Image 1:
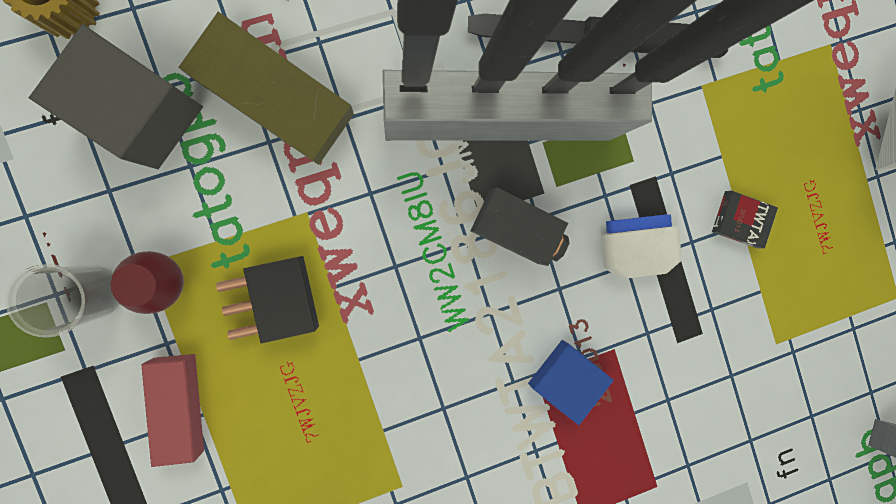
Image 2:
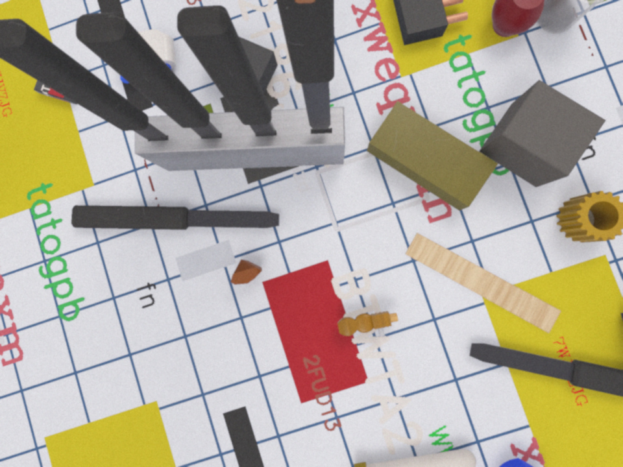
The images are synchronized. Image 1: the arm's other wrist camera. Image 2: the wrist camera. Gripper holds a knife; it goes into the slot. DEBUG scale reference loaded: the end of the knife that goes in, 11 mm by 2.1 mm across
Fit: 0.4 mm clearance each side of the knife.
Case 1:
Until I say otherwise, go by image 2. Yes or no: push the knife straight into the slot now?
Yes. It's lined up and straight, so slide it straight in.
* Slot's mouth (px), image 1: (413, 88)
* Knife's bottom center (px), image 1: (414, 85)
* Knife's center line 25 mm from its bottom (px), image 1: (417, 64)
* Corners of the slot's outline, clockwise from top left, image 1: (399, 84), (427, 85), (427, 92), (399, 92)
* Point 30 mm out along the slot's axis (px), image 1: (417, 64)
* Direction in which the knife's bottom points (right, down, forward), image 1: [-0.11, -0.03, 0.99]
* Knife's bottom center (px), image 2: (320, 128)
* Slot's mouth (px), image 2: (321, 130)
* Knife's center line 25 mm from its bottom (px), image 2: (318, 110)
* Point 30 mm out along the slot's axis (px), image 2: (318, 110)
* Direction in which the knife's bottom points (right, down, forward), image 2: [0.06, 0.06, 1.00]
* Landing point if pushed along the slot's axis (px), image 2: (321, 131)
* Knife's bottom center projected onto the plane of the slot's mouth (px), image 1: (414, 88)
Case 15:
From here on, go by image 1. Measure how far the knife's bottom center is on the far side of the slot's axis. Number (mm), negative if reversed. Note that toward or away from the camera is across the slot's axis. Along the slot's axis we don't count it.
0.1
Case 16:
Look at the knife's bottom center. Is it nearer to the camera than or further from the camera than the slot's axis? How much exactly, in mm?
0.1 mm further
